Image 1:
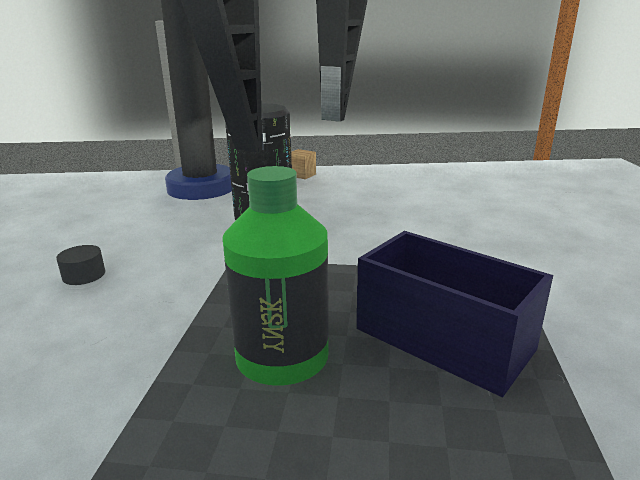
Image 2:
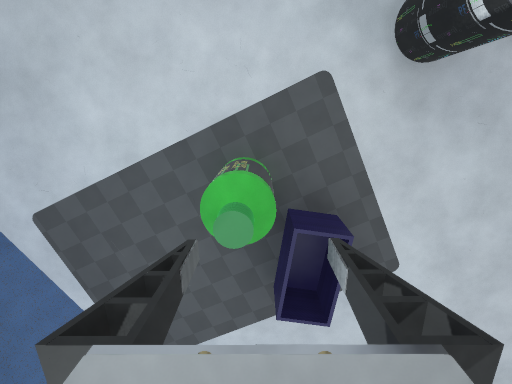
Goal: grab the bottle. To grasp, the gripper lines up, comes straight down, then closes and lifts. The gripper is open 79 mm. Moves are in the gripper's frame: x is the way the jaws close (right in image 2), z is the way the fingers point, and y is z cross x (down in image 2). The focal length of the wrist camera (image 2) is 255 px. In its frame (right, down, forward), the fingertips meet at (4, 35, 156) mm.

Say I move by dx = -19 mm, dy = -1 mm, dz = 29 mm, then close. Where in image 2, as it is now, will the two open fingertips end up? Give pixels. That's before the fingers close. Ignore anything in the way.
(182, 229) and (291, 227)

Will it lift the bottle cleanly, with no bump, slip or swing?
Yes

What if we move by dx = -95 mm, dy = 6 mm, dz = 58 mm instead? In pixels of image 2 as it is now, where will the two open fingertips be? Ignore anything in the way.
(103, 223) and (196, 222)

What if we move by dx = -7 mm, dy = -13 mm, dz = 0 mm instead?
(185, 230) and (317, 228)
